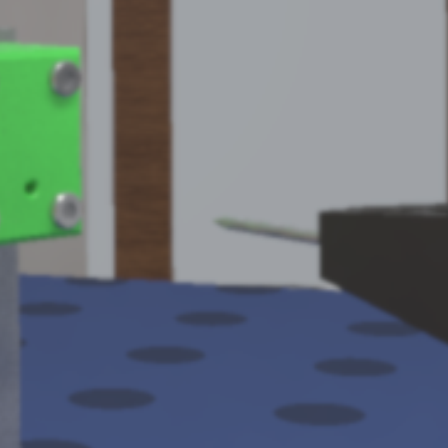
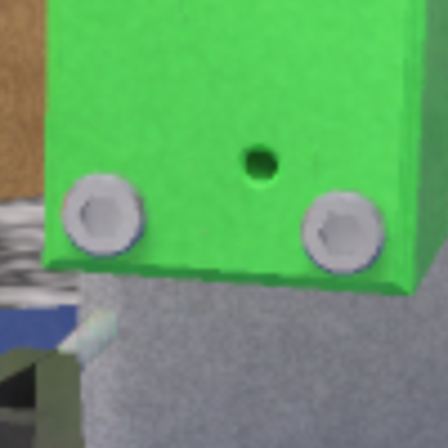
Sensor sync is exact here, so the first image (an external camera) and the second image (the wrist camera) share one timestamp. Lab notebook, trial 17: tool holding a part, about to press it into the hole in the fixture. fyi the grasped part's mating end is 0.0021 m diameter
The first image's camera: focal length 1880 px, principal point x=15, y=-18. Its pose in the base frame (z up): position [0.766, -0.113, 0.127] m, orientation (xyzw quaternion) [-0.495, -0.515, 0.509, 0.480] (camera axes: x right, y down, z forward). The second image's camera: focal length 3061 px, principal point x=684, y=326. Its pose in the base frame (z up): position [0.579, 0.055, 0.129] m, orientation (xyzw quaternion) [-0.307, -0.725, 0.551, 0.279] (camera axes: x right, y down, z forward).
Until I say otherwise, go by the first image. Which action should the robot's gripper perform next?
It's lined up and straight, so guide it straight in.
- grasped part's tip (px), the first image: x=213, y=220
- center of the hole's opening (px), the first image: x=32, y=188
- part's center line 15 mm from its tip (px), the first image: x=277, y=231
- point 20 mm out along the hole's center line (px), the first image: x=98, y=199
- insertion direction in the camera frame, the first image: [-0.58, -0.01, 0.81]
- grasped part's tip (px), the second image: x=114, y=314
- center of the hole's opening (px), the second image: x=259, y=166
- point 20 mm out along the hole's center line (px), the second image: x=210, y=216
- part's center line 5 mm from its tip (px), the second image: x=96, y=333
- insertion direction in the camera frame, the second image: [0.05, -0.24, 0.97]
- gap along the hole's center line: 50.8 mm
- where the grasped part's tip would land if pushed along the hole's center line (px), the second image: x=257, y=168
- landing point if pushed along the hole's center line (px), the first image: x=31, y=189
